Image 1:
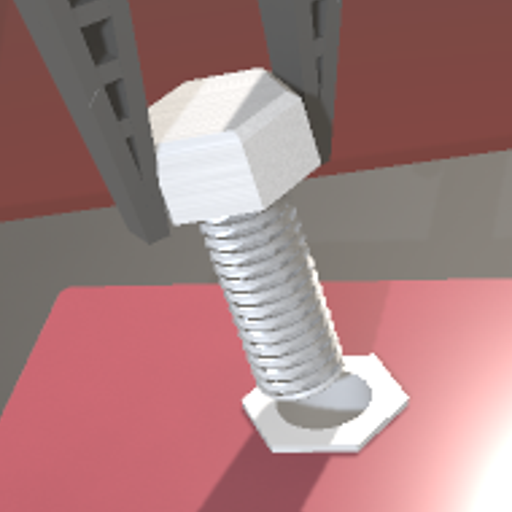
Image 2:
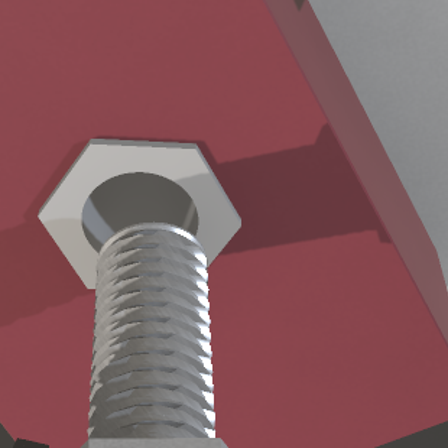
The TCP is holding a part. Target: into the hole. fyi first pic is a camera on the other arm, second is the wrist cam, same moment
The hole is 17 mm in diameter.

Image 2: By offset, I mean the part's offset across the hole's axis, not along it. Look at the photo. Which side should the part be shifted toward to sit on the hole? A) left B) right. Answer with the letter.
A
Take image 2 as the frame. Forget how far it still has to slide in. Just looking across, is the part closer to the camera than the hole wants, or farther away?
farther away
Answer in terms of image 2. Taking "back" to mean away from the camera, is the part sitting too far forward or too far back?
too far back
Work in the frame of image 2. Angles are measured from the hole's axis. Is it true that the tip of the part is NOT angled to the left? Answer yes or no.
no
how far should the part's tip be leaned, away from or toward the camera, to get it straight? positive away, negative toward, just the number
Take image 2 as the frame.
+9°
